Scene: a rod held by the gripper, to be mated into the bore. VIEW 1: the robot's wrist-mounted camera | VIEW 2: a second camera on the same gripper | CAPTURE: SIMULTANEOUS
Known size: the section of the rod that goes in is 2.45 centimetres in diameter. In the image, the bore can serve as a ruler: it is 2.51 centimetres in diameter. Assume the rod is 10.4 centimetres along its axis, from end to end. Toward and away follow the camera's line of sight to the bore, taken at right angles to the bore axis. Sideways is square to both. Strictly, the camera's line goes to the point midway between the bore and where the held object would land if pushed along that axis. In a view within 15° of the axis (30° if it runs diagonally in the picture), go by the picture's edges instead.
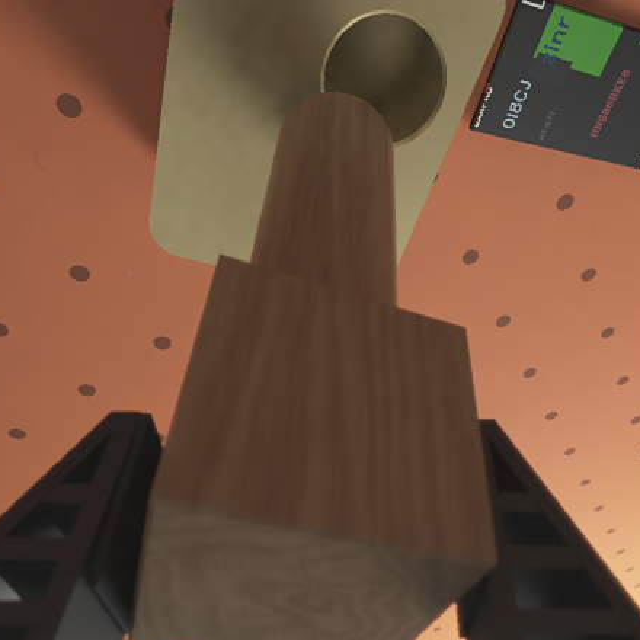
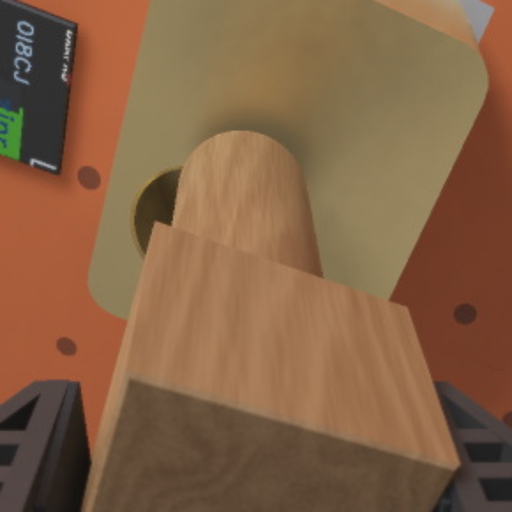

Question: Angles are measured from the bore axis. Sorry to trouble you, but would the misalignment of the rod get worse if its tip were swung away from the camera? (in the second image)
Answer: Yes
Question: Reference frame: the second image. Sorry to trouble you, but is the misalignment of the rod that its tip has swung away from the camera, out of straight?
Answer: Yes
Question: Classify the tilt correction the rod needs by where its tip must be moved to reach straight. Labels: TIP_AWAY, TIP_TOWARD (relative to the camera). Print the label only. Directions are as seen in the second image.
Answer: TIP_TOWARD
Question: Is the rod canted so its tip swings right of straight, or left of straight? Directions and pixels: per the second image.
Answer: Left
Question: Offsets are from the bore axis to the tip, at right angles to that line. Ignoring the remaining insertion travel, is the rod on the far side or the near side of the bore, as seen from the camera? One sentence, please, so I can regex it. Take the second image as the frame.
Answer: It is on the near side.
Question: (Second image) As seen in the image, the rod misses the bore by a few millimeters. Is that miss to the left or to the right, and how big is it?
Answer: To the right, 6.6 mm
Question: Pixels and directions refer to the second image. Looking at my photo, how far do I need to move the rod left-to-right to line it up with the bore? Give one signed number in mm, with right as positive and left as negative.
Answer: -6.6 mm
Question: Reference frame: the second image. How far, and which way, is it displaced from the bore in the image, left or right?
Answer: 6.6 mm right
